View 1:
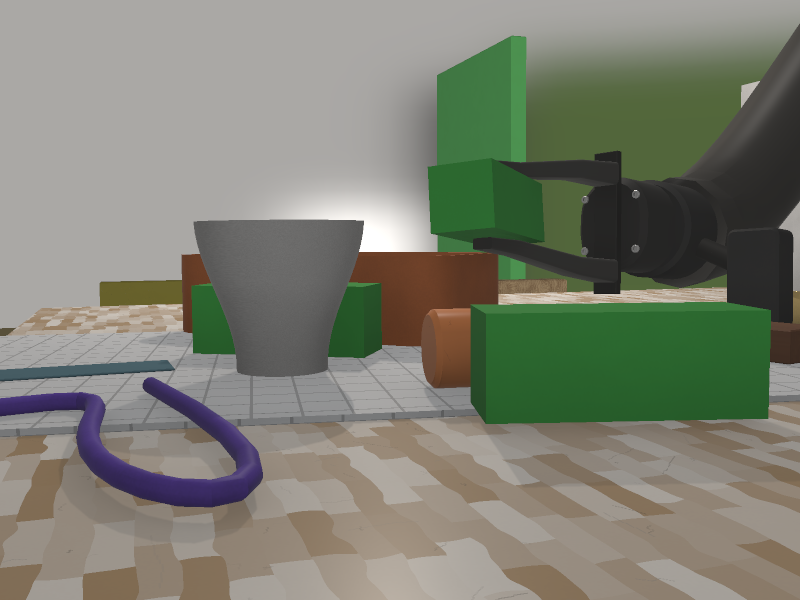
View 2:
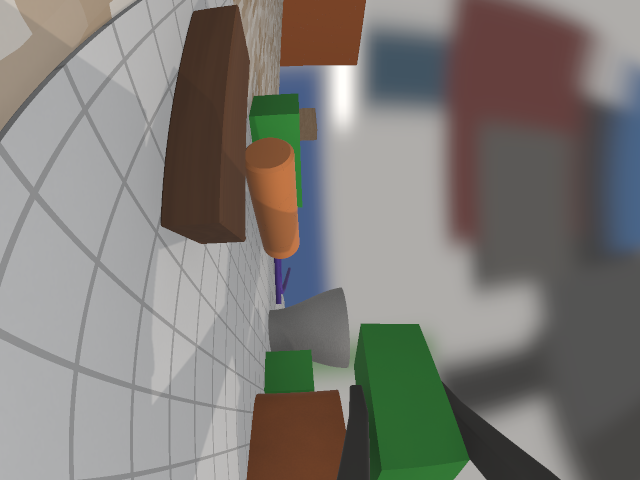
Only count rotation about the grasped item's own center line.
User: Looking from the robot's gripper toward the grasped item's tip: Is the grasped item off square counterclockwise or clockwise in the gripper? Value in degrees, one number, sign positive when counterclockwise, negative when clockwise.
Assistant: -3.5
